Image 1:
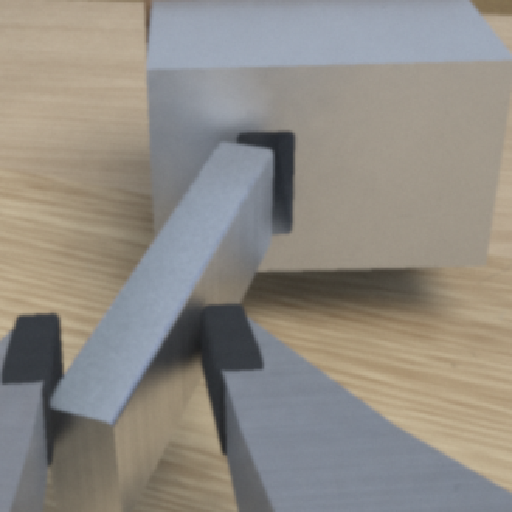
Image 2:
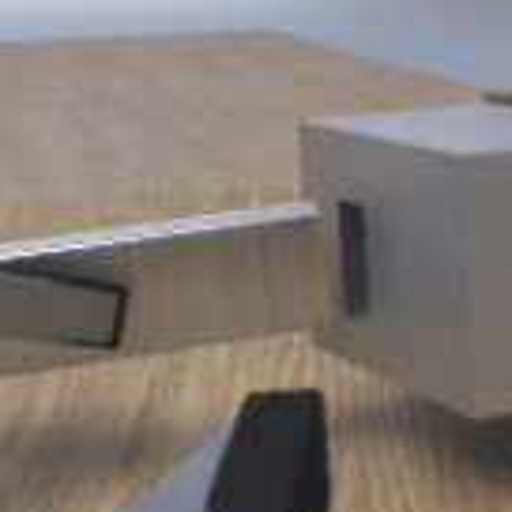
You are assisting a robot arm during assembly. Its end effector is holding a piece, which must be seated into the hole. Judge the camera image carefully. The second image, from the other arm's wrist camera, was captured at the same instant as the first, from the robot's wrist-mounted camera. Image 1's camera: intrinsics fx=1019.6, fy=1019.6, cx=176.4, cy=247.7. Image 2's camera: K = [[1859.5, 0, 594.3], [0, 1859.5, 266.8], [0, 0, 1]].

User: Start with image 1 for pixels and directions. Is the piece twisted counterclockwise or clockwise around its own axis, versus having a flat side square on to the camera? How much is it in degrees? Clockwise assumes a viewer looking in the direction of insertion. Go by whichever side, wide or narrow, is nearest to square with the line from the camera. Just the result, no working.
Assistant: Counterclockwise, 25 deg
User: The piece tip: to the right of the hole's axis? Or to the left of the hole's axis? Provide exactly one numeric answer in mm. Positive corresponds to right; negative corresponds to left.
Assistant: -4.1
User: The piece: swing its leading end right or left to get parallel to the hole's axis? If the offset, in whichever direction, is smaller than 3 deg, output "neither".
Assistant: Left
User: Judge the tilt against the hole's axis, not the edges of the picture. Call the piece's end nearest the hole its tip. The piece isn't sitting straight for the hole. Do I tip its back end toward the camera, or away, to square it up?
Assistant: Toward
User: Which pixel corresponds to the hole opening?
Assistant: (265, 184)
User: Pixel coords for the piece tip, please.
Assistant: (245, 195)
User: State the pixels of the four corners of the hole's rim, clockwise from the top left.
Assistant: (236, 132), (295, 131), (292, 234), (236, 235)
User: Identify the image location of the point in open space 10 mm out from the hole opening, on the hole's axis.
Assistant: (268, 209)
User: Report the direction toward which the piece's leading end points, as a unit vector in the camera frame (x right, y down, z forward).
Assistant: [0.35, -0.56, 0.75]
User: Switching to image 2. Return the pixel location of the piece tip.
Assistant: (324, 262)
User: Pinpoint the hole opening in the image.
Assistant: (353, 262)
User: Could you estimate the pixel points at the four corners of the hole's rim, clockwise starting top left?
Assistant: (337, 198), (363, 205), (369, 327), (343, 317)
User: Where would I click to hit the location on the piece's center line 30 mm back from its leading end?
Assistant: (161, 286)
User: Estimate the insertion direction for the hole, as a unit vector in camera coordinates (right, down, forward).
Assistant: [0.84, -0.13, 0.52]
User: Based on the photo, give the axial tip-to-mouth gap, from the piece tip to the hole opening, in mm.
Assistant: 4.0 mm
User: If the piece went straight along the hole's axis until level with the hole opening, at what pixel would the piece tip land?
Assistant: (344, 259)
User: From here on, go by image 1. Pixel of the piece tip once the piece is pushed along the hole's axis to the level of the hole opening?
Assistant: (244, 185)
